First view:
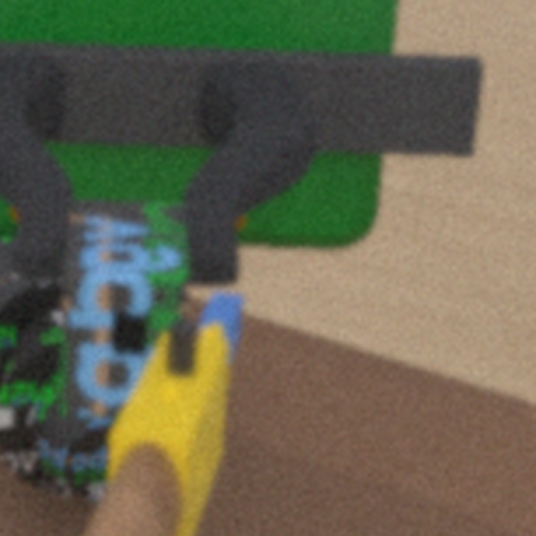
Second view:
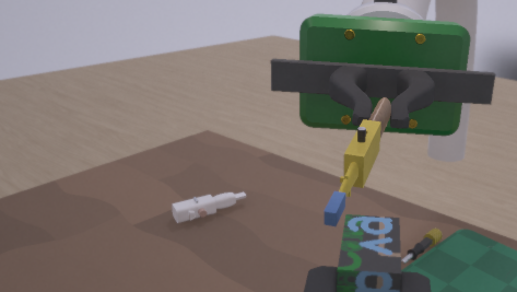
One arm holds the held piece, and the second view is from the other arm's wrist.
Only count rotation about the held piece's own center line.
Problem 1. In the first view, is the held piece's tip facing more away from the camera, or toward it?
Away
